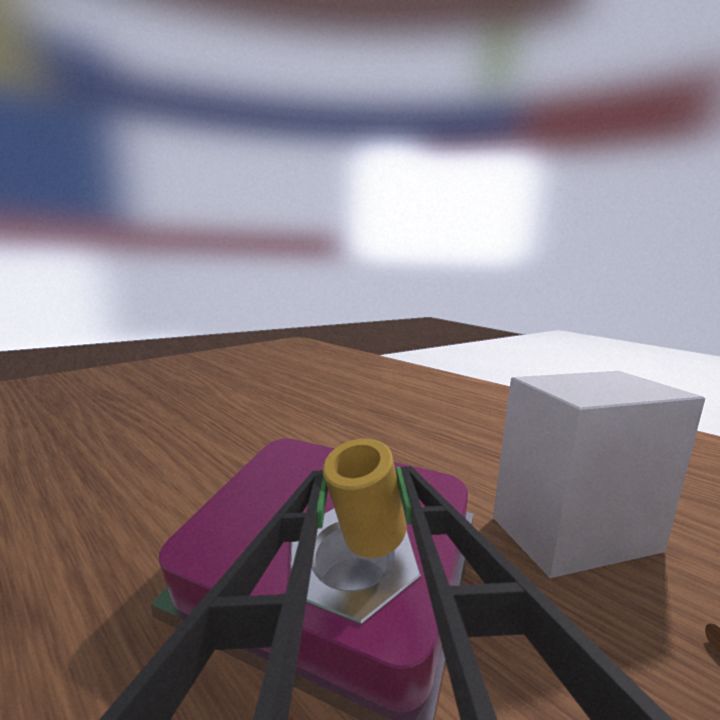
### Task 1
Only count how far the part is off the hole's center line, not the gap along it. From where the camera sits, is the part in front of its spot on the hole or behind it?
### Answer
behind

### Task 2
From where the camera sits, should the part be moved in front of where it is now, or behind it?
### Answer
in front

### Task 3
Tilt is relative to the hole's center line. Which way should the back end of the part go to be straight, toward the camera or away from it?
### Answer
Away from the camera, by 4°.

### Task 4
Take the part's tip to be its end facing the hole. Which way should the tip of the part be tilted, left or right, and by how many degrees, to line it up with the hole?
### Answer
Left, 9 degrees

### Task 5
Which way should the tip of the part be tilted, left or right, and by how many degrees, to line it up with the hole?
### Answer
Left, 9 degrees

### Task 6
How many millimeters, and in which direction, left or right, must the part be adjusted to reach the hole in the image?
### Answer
6.9 mm, left

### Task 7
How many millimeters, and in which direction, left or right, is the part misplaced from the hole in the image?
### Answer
6.9 mm, right
